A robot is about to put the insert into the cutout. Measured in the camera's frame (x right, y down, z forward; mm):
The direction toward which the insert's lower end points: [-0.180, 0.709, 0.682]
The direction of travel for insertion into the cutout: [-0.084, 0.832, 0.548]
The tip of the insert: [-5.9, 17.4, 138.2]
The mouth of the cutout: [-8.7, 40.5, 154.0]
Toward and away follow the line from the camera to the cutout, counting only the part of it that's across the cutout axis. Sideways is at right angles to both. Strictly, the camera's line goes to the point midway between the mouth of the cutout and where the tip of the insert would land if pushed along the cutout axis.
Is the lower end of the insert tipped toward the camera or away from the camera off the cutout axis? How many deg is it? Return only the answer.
away, 10°
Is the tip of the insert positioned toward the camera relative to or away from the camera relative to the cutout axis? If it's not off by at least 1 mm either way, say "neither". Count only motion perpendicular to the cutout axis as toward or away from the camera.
neither
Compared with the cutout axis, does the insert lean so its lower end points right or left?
left
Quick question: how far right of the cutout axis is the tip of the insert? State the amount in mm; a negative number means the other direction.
0.5
